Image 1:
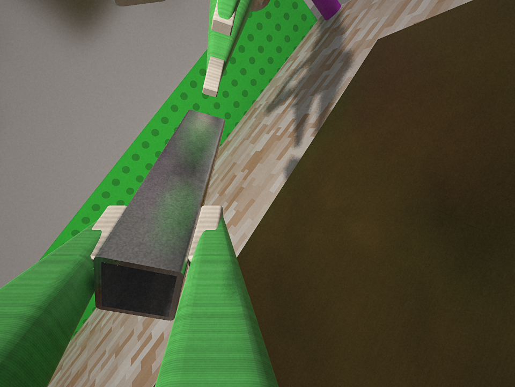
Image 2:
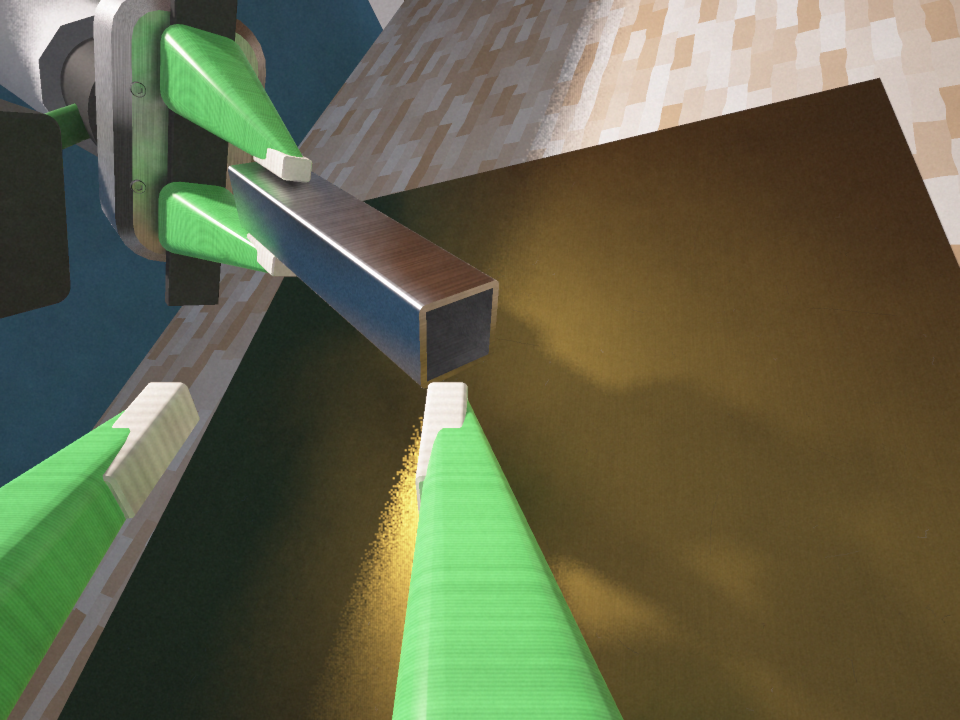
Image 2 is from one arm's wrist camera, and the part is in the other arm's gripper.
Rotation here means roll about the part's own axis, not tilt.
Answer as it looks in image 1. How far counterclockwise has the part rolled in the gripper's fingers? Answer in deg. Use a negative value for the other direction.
-16

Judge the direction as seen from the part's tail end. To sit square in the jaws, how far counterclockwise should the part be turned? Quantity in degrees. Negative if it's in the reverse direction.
16

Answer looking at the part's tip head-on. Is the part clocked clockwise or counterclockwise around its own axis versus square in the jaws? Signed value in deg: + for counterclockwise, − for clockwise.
16

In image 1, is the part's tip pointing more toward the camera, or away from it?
away
